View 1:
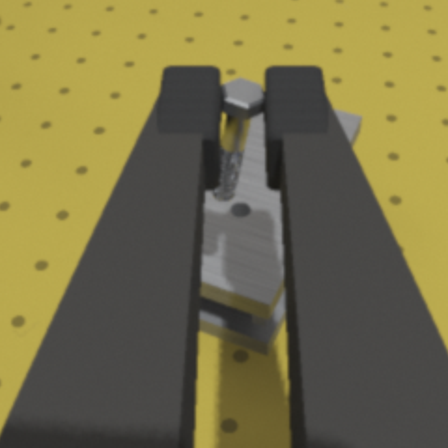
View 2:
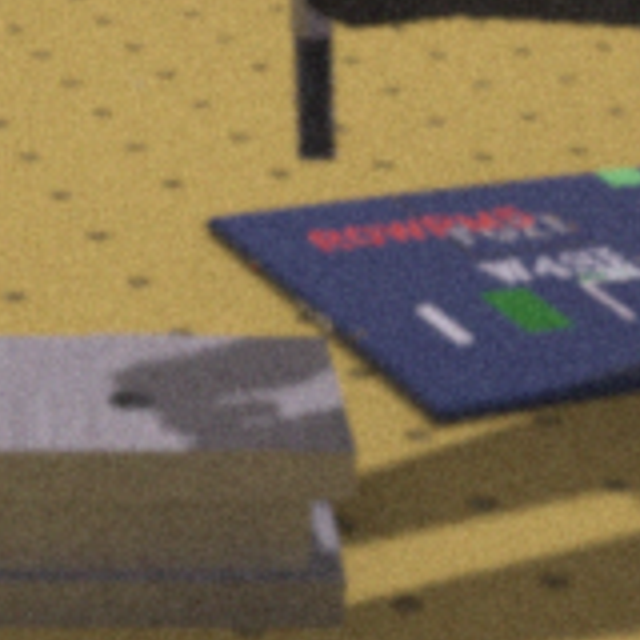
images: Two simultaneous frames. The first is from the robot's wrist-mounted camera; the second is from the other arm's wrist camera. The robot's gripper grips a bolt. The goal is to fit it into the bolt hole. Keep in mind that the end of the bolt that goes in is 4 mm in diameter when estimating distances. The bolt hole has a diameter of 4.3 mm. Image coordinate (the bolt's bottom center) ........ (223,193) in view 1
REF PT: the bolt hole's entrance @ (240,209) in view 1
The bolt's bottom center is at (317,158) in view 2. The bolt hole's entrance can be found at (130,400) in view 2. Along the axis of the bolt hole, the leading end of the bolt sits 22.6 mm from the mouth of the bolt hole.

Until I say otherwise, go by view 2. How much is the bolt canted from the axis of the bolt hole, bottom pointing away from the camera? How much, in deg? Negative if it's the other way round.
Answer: -8
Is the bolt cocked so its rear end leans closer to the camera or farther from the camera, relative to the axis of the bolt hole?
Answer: farther
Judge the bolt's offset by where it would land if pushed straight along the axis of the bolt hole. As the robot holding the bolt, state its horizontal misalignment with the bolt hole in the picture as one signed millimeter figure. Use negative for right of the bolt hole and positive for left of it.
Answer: -16.5 mm
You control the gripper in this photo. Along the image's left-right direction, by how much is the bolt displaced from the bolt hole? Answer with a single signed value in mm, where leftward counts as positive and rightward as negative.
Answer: -16.5 mm
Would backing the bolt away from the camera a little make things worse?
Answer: Yes
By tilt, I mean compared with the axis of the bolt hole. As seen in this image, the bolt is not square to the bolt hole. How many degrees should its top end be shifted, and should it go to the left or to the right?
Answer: 4 degrees, to the right
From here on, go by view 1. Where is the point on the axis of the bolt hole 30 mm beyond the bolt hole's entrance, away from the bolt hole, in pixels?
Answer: (240,95)
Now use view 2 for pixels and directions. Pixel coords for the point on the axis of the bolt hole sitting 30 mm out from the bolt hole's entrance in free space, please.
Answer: (133,94)
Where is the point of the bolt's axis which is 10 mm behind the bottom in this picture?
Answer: (313,50)
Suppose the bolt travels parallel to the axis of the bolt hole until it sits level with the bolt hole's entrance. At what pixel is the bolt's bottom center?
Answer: (306,380)
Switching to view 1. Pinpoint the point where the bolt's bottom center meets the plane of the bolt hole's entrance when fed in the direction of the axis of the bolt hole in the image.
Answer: (225,275)
